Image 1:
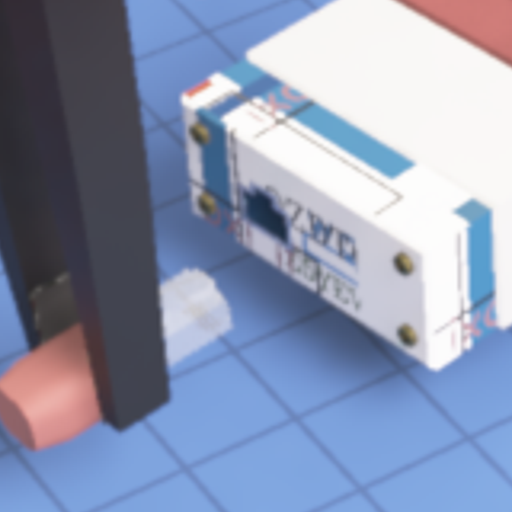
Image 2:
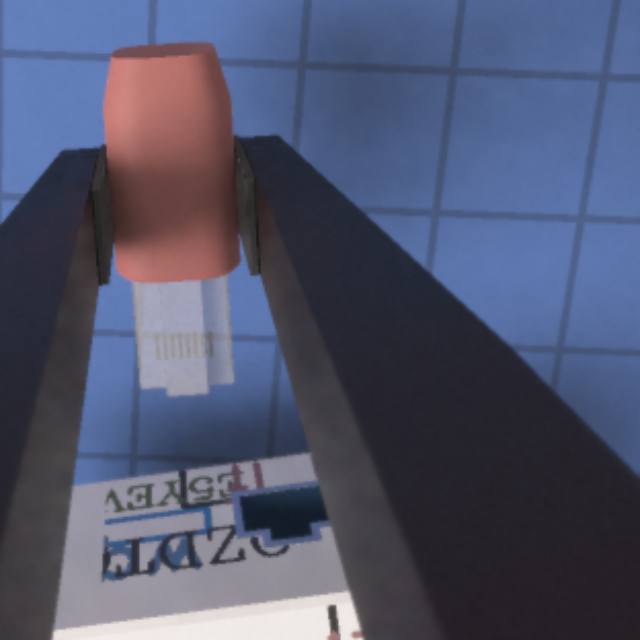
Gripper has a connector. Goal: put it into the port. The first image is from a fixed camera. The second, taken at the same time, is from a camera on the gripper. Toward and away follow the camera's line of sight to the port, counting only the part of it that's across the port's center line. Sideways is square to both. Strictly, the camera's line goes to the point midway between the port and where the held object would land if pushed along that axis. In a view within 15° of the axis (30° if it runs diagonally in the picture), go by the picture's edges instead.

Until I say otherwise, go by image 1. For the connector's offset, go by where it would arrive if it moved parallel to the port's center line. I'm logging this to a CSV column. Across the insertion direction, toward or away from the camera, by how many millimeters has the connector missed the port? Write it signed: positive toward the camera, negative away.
7.3

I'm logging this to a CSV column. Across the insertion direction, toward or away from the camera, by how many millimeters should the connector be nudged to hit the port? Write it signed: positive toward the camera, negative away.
-7.3

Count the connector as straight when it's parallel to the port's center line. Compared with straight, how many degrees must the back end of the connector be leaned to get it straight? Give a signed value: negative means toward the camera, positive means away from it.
-7°

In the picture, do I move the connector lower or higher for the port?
Move it higher in the picture.
